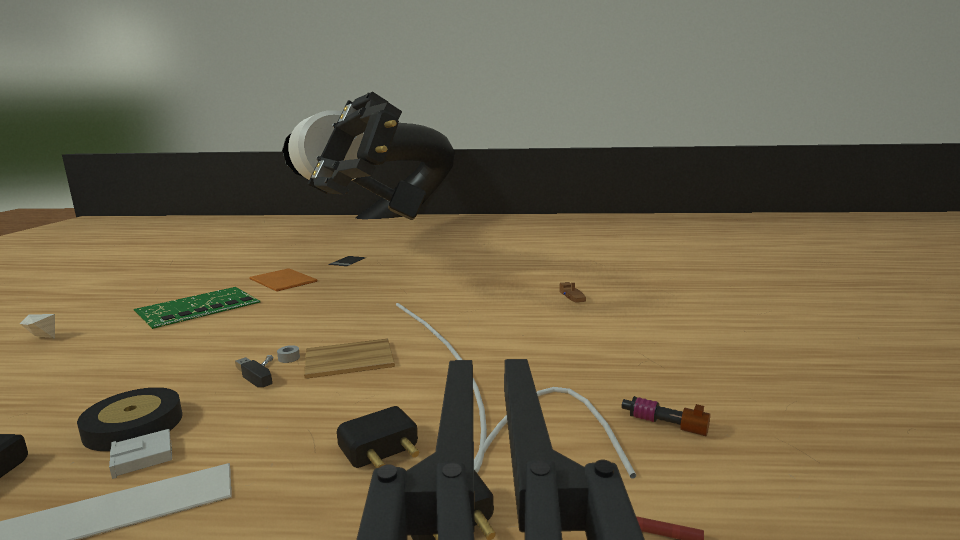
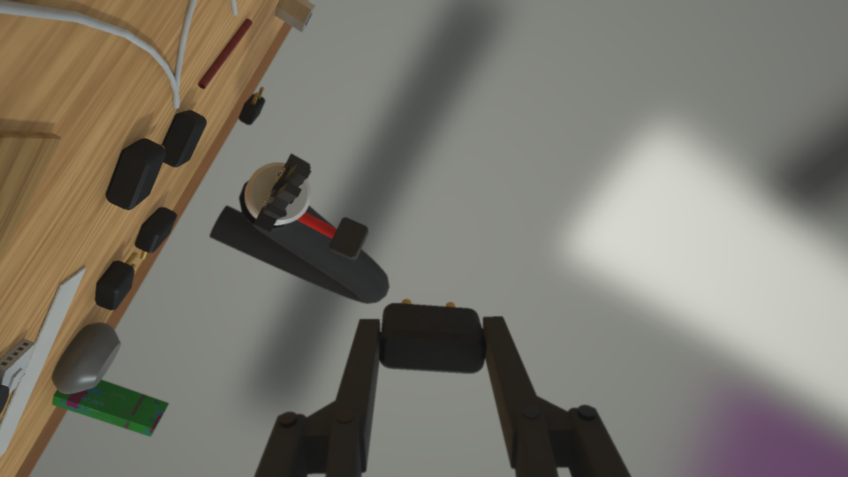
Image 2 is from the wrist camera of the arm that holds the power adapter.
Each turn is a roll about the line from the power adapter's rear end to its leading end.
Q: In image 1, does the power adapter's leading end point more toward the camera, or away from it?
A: Toward
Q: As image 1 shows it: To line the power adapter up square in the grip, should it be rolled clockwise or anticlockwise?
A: Clockwise
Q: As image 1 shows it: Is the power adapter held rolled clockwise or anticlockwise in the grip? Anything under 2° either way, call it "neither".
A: Anticlockwise
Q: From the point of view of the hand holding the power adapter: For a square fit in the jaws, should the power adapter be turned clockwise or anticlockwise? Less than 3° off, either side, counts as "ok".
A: Anticlockwise
